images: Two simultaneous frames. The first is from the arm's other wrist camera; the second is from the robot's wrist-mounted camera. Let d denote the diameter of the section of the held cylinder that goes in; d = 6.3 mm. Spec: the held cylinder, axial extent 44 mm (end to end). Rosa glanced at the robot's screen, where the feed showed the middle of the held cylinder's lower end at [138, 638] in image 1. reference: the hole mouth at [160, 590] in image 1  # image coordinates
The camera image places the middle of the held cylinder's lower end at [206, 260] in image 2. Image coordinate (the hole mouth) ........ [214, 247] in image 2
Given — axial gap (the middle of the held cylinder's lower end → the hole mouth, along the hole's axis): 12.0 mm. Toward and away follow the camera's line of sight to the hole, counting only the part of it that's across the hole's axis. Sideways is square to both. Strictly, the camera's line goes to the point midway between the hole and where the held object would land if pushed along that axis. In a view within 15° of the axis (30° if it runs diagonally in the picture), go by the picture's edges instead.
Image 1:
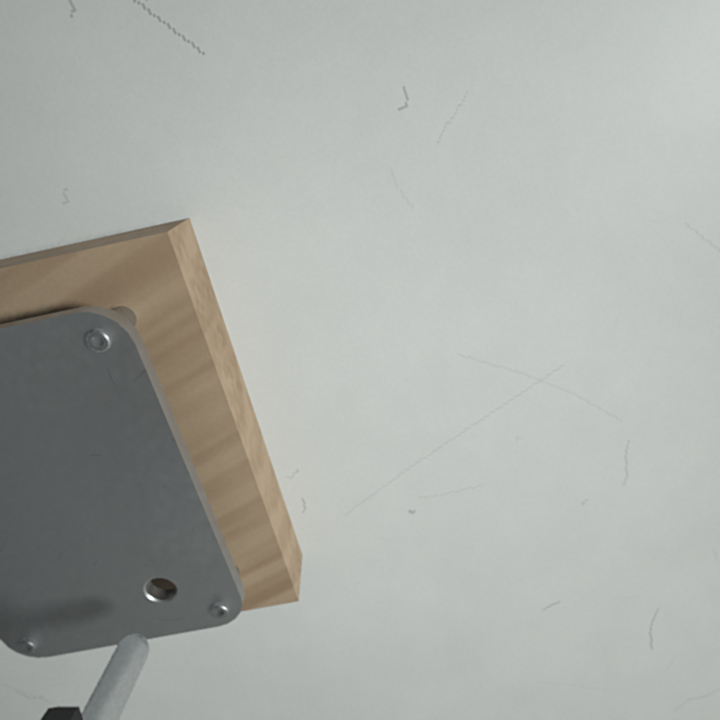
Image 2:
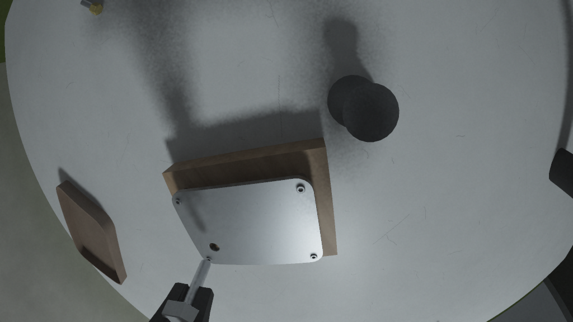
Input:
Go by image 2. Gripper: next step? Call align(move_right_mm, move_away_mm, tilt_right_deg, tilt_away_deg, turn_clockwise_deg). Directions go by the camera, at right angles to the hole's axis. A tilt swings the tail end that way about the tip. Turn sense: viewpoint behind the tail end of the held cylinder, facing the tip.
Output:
align(0.4, 0.6, -2, 5, 0)
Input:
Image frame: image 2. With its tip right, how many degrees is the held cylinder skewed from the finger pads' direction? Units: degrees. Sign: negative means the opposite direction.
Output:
0
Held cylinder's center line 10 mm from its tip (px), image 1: [116, 684]
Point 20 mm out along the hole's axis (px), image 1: [127, 676]
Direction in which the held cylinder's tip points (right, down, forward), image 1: [0.02, -0.35, 0.94]
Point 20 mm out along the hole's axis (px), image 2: [202, 271]
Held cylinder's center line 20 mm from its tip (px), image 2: [195, 287]
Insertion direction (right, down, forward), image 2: [0.09, -0.40, 0.91]
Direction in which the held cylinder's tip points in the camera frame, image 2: [0.02, -0.35, 0.94]
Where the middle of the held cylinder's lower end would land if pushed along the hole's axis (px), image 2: [213, 246]
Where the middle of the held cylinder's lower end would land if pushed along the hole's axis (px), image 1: [157, 590]
